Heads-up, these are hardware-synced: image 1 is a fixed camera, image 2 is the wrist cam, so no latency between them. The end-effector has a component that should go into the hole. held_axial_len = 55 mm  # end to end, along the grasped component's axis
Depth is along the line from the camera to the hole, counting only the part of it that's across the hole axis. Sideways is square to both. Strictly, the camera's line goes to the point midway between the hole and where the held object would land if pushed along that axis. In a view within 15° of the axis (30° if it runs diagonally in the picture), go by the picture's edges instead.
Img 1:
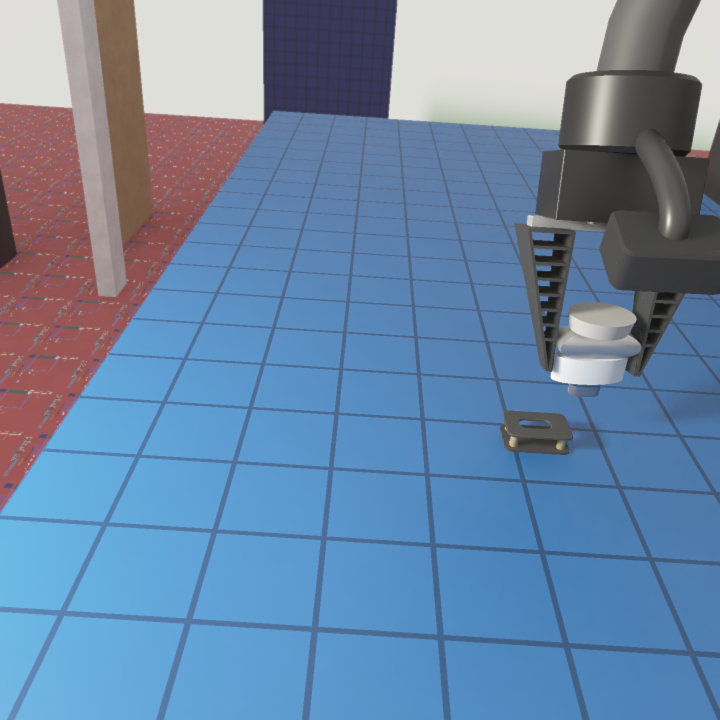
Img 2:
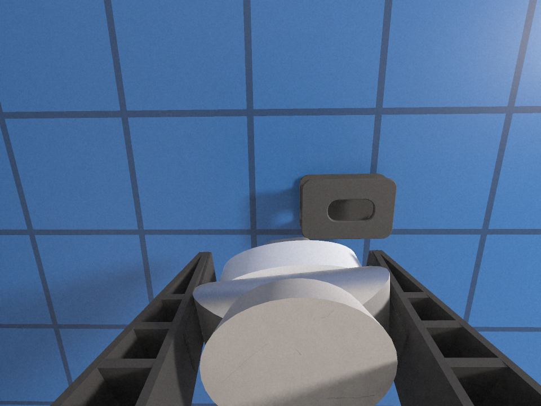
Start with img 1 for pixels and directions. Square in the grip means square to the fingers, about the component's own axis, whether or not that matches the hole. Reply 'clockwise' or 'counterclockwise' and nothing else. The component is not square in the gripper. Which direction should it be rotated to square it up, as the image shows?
clockwise

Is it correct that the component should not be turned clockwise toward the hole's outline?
No

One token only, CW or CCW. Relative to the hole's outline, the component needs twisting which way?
CW

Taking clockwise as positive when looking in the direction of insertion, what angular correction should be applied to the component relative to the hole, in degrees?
6°

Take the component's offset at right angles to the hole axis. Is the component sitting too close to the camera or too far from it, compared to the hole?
Too far

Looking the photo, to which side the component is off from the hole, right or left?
Right

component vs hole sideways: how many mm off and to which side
23.6 mm, right

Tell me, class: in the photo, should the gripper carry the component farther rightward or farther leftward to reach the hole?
It should carry it farther leftward.
